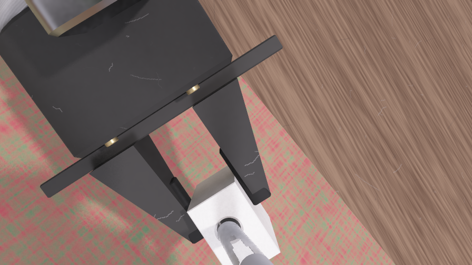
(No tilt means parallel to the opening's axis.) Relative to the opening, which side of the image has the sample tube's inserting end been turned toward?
Left
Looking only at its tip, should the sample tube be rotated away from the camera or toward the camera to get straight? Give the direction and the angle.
Toward the camera, 7.8°
